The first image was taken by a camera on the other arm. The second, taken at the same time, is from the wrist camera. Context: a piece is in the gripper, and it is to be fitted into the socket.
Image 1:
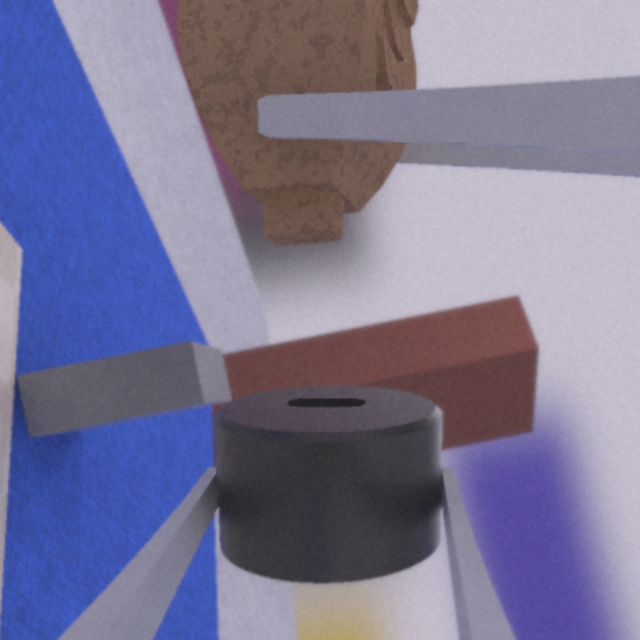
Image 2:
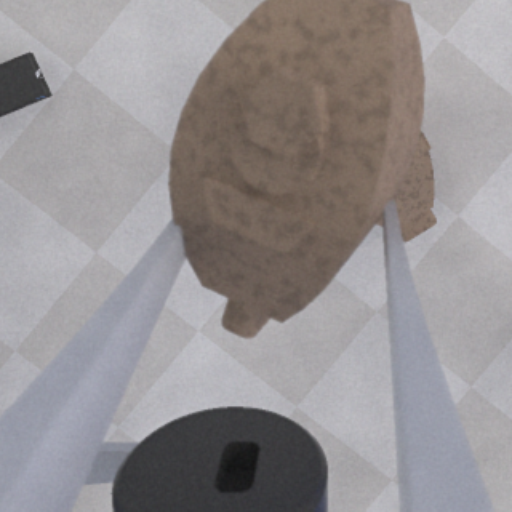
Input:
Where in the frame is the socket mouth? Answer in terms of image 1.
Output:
(326, 402)
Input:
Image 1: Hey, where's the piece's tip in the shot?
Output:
(303, 238)
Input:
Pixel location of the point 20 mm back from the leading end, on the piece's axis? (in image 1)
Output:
(305, 129)
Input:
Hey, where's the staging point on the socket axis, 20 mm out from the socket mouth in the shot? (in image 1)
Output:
(324, 291)
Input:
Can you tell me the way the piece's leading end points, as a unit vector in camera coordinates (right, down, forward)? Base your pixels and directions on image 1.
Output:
[-0.01, 0.99, -0.12]
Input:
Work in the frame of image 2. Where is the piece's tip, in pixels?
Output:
(248, 318)
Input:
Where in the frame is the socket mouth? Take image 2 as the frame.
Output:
(237, 465)
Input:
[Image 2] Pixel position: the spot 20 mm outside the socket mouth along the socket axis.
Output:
(234, 373)
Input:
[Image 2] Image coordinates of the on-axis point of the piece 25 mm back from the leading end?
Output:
(288, 197)
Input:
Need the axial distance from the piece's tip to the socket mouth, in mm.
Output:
29.1
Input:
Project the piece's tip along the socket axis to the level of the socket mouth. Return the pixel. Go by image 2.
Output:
(252, 452)
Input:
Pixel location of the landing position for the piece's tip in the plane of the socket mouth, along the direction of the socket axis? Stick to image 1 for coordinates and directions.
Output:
(307, 399)
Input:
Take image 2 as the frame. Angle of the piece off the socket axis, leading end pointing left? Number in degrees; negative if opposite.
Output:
17
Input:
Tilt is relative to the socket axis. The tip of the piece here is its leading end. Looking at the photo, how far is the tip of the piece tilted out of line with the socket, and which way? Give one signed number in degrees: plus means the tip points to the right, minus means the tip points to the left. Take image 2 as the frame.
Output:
-17°
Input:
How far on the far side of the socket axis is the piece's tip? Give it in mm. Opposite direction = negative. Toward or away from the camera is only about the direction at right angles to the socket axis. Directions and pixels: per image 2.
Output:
3.4
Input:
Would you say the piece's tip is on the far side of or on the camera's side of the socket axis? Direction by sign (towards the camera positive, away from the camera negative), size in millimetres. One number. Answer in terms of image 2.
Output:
-3.4
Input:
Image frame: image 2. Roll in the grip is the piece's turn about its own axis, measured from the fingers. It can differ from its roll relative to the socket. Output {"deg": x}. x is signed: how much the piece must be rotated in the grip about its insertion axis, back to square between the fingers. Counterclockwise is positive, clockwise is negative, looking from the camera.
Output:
{"deg": 16}
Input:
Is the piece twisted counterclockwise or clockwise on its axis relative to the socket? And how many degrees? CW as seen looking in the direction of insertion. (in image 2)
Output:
16° clockwise
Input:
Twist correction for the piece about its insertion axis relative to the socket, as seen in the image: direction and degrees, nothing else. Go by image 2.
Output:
counterclockwise 16°
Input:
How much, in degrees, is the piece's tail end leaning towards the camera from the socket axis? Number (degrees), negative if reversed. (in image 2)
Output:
3
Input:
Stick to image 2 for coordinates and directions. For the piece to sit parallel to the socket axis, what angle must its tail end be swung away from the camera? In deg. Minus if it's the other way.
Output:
3
